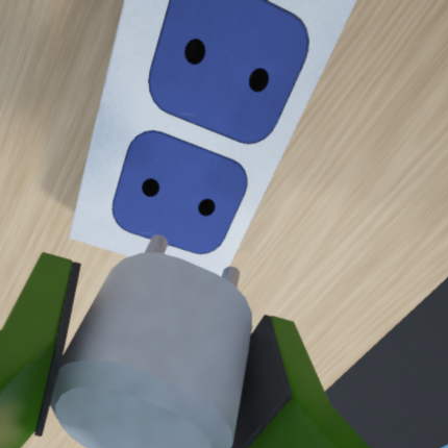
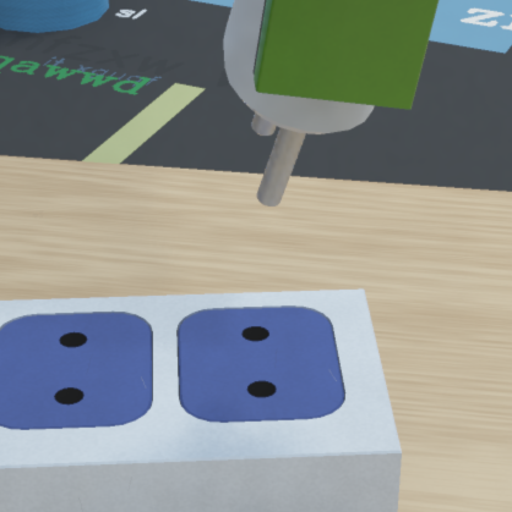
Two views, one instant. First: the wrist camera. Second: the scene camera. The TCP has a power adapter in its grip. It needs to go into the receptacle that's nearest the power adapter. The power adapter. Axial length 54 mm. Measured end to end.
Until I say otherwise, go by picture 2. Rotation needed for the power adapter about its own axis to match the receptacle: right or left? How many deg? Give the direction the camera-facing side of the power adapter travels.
Left, 1°

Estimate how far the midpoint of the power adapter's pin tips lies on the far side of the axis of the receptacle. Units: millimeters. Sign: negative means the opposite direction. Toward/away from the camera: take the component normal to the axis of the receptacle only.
1

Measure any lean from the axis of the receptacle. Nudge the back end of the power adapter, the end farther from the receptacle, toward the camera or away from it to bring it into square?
Away from it

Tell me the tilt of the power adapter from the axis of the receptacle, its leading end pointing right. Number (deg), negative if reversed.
-15

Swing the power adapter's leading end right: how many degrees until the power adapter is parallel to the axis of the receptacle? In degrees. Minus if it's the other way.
15
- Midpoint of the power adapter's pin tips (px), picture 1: (195, 257)
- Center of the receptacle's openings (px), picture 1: (179, 197)
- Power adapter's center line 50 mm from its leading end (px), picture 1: (138, 418)
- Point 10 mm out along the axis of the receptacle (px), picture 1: (182, 208)
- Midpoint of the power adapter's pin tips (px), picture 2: (264, 164)
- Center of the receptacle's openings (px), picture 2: (258, 360)
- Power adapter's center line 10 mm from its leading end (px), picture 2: (280, 120)
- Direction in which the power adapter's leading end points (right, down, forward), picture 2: [-0.26, 0.64, 0.72]
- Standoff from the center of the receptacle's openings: 42 mm
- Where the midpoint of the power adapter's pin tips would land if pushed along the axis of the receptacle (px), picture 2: (264, 359)
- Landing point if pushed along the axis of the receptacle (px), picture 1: (179, 201)
